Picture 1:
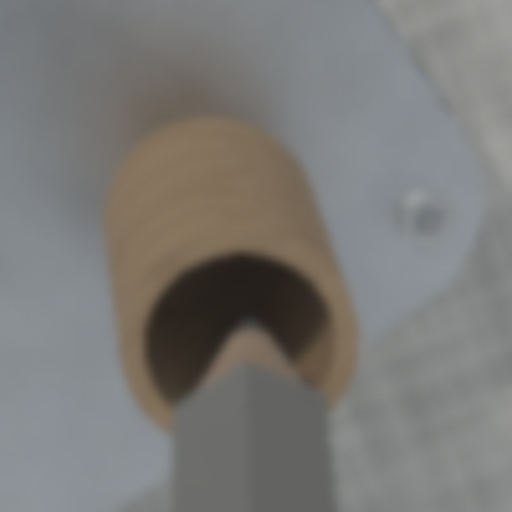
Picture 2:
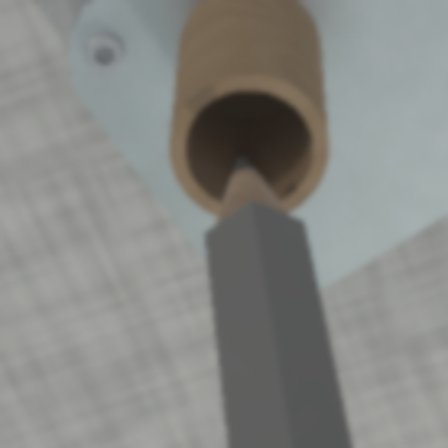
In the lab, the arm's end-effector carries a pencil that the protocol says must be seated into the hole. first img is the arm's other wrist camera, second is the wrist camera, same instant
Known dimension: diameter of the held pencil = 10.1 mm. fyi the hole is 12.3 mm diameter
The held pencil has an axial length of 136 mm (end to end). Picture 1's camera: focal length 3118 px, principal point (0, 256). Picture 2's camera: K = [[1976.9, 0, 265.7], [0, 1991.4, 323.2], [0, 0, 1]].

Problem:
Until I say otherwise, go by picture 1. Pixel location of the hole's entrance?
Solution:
(239, 343)

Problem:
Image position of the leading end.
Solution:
(249, 326)

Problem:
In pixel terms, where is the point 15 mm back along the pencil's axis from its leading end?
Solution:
(252, 414)

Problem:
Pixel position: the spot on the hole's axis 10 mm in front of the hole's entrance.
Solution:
(252, 400)

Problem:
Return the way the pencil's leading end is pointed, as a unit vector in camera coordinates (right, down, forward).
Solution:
[0.06, -0.32, 0.94]

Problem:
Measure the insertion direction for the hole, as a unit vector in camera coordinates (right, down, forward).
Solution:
[-0.01, -0.32, 0.95]

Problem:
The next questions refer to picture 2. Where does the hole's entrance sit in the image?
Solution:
(249, 150)

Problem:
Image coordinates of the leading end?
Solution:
(242, 163)

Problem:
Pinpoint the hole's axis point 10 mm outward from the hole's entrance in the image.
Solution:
(248, 195)

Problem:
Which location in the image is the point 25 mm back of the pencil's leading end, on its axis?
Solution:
(261, 283)

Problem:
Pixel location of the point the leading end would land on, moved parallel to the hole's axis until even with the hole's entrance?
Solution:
(242, 162)

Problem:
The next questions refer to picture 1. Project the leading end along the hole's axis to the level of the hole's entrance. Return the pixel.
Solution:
(249, 325)

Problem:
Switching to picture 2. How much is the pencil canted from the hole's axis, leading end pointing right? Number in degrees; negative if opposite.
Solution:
-4

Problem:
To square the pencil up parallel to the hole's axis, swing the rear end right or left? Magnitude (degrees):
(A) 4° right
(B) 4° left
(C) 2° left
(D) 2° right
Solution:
B

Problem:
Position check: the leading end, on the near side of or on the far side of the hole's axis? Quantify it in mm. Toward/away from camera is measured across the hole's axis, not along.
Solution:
1 mm to the far side

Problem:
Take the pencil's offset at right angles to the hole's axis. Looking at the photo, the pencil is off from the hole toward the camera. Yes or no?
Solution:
No

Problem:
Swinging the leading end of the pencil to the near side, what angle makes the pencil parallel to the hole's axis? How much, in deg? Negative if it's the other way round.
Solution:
0

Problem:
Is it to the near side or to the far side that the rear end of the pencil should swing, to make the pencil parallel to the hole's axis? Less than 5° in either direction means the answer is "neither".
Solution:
neither

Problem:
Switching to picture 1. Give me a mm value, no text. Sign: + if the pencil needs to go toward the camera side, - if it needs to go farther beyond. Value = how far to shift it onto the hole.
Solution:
-1

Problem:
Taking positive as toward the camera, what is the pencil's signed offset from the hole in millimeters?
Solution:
+1 mm
